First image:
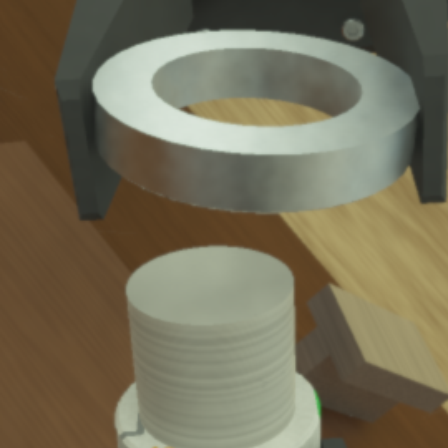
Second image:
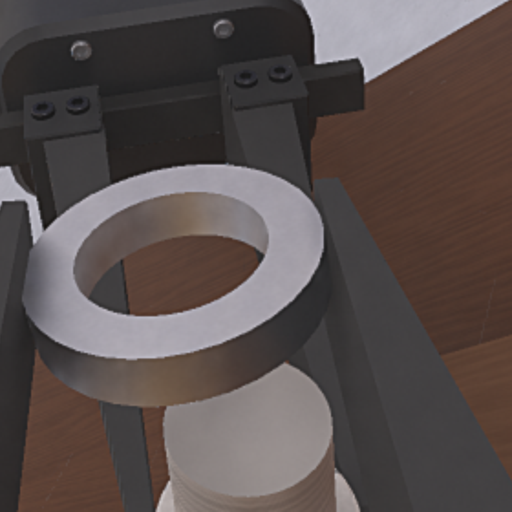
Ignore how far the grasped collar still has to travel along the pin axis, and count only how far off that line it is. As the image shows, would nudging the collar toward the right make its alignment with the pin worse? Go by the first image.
Yes
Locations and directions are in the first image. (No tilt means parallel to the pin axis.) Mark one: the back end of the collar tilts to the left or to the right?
right
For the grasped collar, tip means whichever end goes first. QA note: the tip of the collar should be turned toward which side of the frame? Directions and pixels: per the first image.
Right
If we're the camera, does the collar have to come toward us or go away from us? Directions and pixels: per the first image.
away from us
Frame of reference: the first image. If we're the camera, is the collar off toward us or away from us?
toward us
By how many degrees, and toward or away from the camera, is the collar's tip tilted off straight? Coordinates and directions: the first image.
6 degrees, away from the camera.
